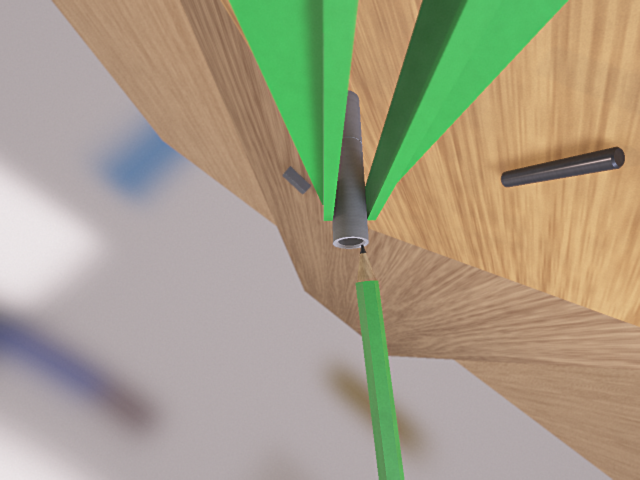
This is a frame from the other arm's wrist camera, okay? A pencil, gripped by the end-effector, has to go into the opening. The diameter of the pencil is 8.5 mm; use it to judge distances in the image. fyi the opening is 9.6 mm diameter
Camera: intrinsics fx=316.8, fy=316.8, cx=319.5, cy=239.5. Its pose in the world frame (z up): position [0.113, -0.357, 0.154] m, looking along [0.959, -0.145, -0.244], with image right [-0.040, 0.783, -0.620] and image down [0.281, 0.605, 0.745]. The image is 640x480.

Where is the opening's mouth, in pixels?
(350, 243)

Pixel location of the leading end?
(362, 244)

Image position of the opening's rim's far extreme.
(351, 247)

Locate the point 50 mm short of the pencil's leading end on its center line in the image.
(379, 386)

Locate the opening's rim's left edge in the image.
(338, 243)

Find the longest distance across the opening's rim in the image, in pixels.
25 px

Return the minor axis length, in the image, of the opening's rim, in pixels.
9 px

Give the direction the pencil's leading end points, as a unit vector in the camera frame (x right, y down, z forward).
[-0.10, -0.98, 0.20]

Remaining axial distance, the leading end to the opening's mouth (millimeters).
1 mm

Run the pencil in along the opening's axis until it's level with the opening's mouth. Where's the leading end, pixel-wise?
(362, 242)

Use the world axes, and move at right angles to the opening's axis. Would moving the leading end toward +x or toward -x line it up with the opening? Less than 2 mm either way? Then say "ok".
ok

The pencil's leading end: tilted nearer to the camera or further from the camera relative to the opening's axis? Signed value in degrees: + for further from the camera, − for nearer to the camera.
-10

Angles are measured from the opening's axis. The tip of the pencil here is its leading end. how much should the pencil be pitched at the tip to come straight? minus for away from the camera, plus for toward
-10°

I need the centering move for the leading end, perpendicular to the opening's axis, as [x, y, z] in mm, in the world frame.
[1.0, -3.2, 2.6]

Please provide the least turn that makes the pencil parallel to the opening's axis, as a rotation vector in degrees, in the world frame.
[5, -7, 6]

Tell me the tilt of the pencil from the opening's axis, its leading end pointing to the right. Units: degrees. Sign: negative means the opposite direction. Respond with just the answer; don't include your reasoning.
-4

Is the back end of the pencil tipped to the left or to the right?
right
